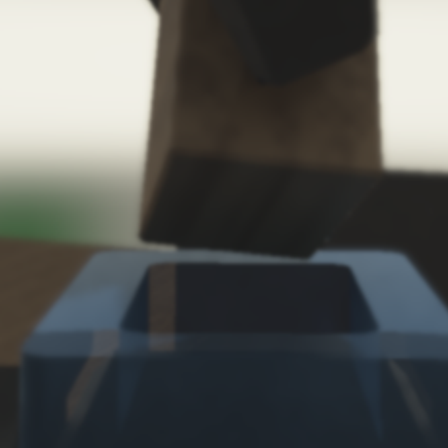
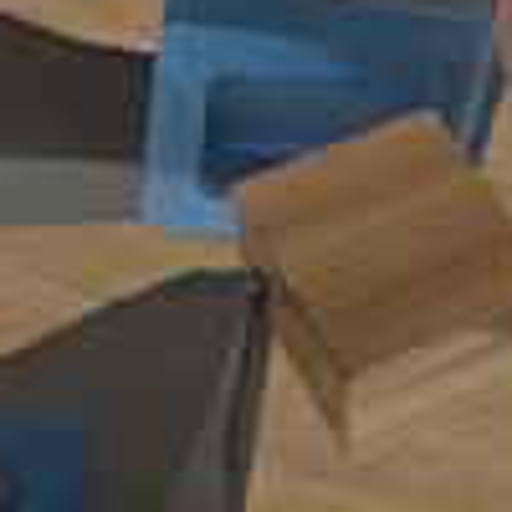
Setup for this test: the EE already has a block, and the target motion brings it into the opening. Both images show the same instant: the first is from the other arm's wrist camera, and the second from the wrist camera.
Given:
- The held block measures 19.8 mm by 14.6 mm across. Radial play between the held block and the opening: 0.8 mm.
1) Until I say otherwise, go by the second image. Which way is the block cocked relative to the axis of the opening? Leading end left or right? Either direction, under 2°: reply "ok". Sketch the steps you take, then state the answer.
Leading end at (333, 193)
20 mm back along its center line: (441, 358)
If it were straight, that would be at (330, 364)
The difference has a component of 112.1 px right
At about 12.14 px/mm, that's 112.1 / 12.14 = 9.2 mm
Its tail end leans asin(9.2 / 20) = 27° that way, so its leading end points left
Final answer: Left
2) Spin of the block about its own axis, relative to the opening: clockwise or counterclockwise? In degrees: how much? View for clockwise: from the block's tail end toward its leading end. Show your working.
Across its leading end, its midline runs from (234, 232) to (428, 154)
Matched to the opening, that would run from (235, 218) to (426, 168)
So it's rolled about 11° counterclockwise
Final answer: Counterclockwise, 11°
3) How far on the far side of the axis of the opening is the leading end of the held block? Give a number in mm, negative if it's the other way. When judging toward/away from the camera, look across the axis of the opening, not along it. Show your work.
The second image: leading end at (333, 193), opening at (315, 150)
The first image: leading end at (249, 213), opening at (249, 292)
Let g be the gap along the axis, d the offset away from the second image's camera, and s the offset to the right in the second image
s ≈ 1.8 mm
In the second image it looks 3.8 mm out along the axis: 0.69 g + 0.73 d - 0.01 s = 3.8
In the first image it looks 5.6 mm out along the axis: 0.98 g + 0.03 d + 0.22 s = 5.6
Solving: g = 5.3 mm, d = 0.2 mm
Final answer: +0.2
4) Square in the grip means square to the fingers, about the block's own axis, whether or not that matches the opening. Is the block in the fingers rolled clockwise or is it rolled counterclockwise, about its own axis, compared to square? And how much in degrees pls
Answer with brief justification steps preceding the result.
Across its leading end, its midline runs from (234, 232) to (428, 154)
Square in the fingers, that would run from (234, 234) to (428, 152)
So it's rolled about 2° clockwise
Final answer: Clockwise, 2°
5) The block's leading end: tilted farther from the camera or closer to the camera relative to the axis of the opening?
Closer
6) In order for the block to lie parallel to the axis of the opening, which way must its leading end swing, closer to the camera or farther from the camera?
Farther
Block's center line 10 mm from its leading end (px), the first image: (253, 90)
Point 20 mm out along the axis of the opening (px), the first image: (249, 12)
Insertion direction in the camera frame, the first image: [0.00, 1.00, -0.08]
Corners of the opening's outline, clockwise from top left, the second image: (210, 70), (444, 100), (411, 222), (193, 196)
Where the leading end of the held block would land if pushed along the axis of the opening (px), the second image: (334, 153)
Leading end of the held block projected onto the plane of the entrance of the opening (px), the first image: (249, 286)
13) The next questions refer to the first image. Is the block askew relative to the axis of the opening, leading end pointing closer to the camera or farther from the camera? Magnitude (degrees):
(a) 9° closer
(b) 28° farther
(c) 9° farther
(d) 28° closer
d
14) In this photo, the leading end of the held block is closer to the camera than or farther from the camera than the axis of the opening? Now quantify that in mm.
Farther, 1.8 mm
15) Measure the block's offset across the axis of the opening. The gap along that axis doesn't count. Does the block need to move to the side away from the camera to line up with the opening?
No
